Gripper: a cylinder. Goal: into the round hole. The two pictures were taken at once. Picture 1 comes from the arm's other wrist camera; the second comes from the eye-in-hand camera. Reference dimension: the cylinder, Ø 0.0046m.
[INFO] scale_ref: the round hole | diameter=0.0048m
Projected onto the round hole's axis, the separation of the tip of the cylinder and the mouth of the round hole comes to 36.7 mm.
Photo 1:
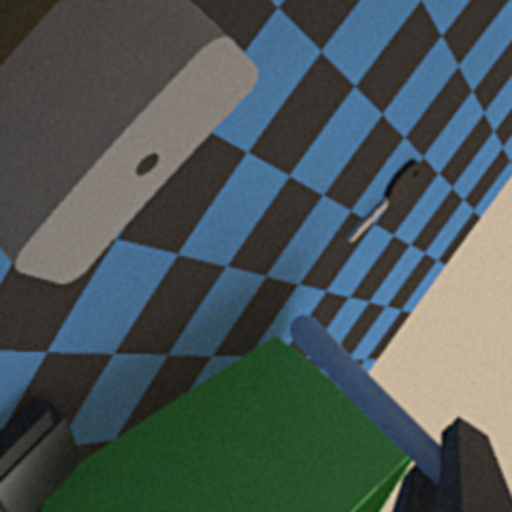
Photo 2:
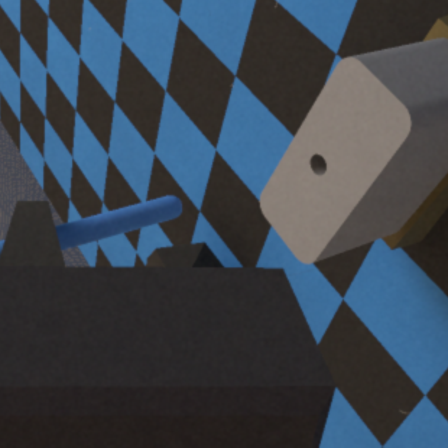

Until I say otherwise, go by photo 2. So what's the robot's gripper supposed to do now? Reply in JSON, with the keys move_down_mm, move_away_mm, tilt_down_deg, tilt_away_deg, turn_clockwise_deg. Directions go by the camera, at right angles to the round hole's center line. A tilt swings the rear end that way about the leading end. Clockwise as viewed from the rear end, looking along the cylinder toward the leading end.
{"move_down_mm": 0.0, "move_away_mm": 0.0, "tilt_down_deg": 0, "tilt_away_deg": 0, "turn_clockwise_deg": 0}
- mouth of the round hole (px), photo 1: (147, 164)
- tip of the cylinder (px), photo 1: (294, 319)
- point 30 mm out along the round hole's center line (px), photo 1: (265, 289)
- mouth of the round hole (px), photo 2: (318, 164)
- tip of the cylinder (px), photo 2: (180, 204)
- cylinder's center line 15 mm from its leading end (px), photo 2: (114, 222)
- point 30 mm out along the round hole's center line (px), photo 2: (207, 196)
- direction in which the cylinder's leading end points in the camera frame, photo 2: [0.88, -0.20, 0.43]
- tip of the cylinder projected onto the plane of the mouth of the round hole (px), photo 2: (318, 164)
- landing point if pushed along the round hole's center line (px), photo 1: (147, 164)
